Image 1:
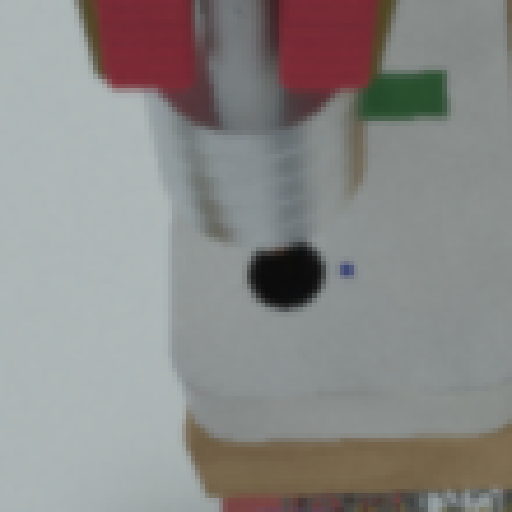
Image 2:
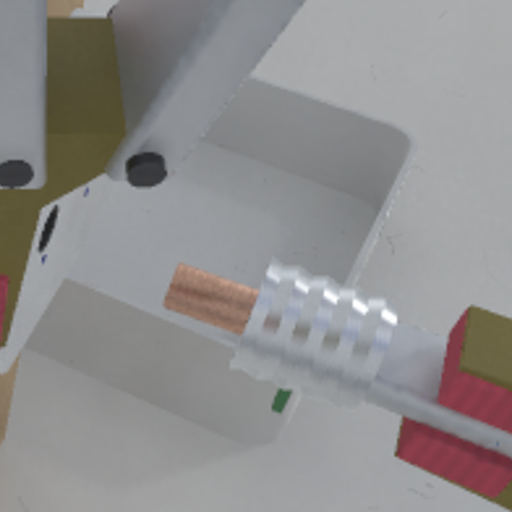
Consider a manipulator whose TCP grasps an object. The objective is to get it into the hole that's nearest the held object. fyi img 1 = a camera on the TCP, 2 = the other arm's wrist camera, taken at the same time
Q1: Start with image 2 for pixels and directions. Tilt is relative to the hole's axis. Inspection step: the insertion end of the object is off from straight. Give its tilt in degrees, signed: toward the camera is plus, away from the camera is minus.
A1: 3°
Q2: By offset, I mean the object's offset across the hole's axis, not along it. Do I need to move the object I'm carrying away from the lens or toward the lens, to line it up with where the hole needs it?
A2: I need to move it away from the lens.
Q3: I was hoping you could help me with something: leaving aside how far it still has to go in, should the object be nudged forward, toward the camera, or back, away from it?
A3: back
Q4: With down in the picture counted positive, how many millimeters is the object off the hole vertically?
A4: 2.3 mm
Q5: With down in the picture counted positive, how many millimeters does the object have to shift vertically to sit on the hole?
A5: -2.3 mm
